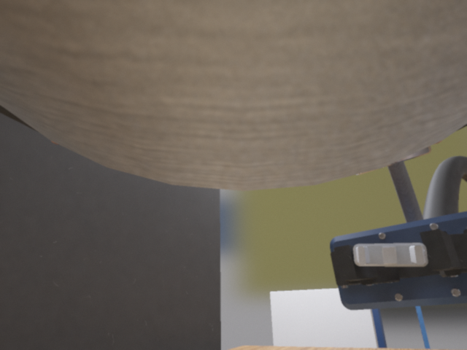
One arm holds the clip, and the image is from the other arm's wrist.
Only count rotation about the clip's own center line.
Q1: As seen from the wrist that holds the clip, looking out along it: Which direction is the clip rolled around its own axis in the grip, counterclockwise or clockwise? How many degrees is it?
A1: 8.7° counterclockwise
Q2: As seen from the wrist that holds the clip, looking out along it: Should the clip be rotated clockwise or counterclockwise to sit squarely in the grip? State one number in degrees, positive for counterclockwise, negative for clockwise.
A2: -8.7
